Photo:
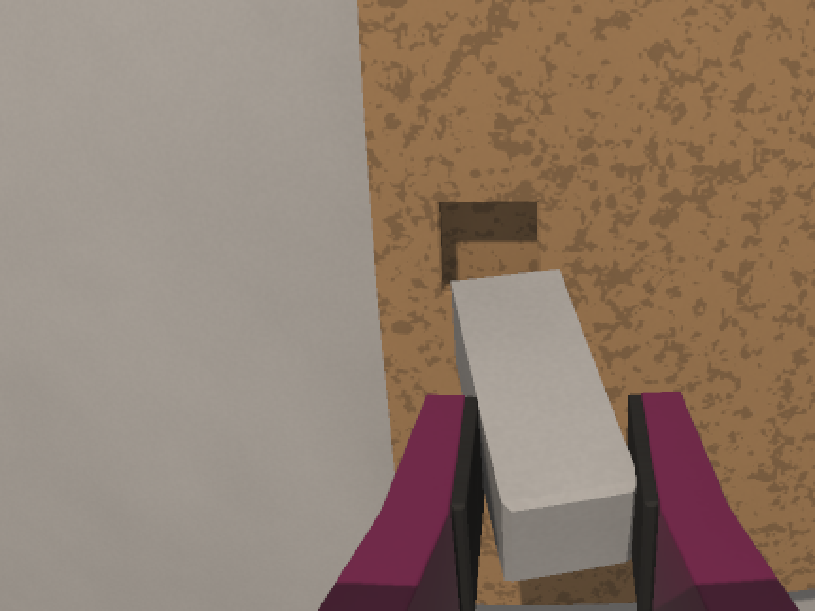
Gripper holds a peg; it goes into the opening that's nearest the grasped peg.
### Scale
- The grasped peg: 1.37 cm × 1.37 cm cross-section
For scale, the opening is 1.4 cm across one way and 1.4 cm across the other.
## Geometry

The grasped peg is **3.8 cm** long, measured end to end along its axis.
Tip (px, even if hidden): [505, 313]
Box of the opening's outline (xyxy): [438, 203, 538, 291]
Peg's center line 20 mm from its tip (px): [536, 421]
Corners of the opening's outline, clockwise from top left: [438, 204], [536, 203], [538, 291], [443, 291]
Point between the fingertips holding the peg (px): [554, 451]
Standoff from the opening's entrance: 16.4 mm
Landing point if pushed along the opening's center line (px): [509, 259]
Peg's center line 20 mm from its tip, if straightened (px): [498, 396]
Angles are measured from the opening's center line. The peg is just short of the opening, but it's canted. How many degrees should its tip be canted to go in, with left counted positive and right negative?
-13.2°
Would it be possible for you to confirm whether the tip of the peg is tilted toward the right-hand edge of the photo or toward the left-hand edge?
It is tilted toward the left-hand edge.
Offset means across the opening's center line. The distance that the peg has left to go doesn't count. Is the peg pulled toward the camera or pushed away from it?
pushed
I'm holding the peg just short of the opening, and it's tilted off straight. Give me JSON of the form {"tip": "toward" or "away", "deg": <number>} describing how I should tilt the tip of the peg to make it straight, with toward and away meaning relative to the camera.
{"tip": "away", "deg": 10.2}
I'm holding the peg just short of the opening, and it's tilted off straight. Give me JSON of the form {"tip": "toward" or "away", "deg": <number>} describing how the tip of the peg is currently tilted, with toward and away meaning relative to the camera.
{"tip": "toward", "deg": 10.2}
